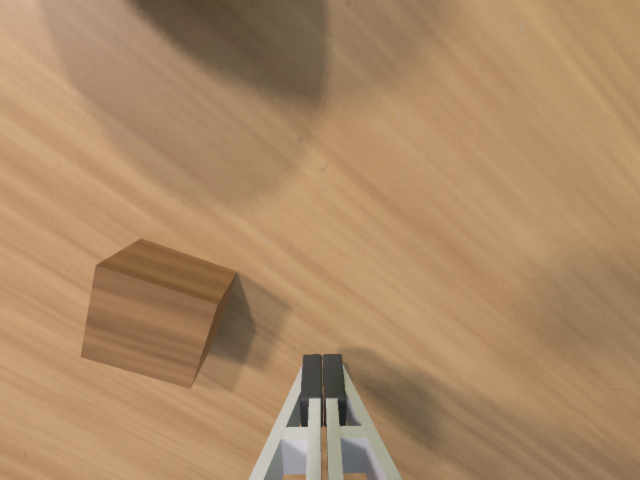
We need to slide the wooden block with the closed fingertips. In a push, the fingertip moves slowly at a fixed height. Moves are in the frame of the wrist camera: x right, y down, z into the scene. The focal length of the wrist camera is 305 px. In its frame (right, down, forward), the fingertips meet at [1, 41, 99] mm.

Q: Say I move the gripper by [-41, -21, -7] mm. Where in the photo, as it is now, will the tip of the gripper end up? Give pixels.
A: [187, 308]

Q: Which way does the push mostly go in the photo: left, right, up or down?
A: left

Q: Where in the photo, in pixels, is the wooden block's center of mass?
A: [164, 310]

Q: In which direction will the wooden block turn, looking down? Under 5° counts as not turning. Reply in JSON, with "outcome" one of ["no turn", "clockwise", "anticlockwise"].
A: {"outcome": "anticlockwise"}
